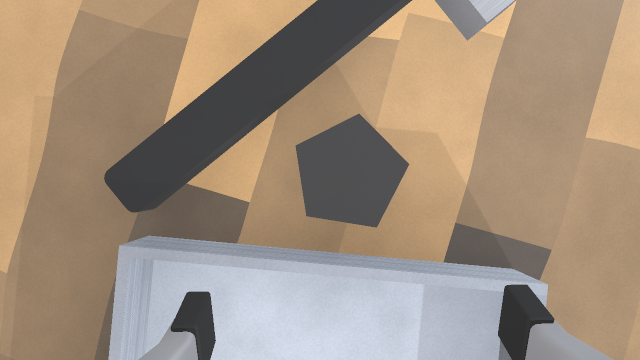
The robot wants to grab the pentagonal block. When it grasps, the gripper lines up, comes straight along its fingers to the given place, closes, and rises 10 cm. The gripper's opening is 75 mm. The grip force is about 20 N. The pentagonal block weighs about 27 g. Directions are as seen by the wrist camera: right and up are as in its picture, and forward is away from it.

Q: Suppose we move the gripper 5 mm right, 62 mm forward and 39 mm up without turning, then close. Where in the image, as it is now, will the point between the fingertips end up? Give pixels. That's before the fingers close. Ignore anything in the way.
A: [356, 170]

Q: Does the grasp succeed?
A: Yes
